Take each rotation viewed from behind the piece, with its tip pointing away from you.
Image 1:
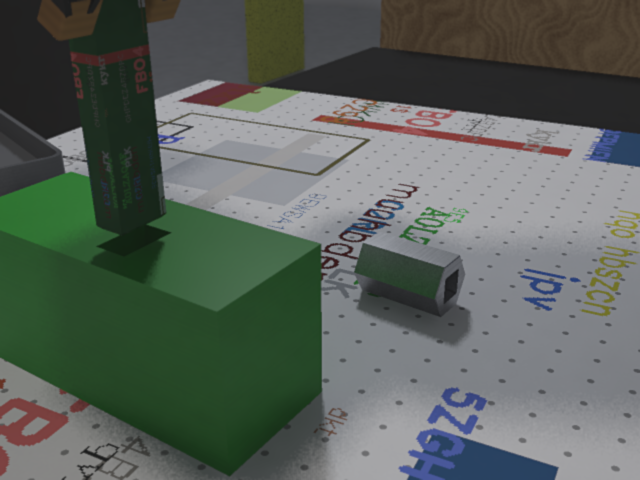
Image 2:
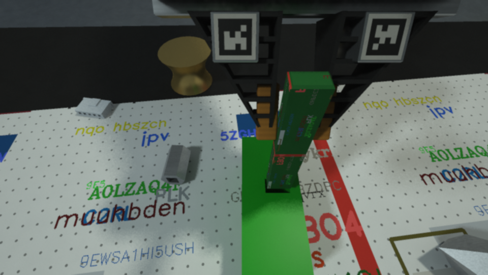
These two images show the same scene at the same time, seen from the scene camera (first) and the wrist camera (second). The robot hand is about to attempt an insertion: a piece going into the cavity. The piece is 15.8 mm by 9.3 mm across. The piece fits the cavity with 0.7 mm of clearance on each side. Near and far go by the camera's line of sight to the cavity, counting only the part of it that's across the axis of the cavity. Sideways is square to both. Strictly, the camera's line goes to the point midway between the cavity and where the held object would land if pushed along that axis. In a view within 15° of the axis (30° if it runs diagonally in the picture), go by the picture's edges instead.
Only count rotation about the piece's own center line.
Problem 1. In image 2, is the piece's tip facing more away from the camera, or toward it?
Away

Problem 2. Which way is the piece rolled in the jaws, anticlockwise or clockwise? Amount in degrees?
0.0°

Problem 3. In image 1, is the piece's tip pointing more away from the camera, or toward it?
Away
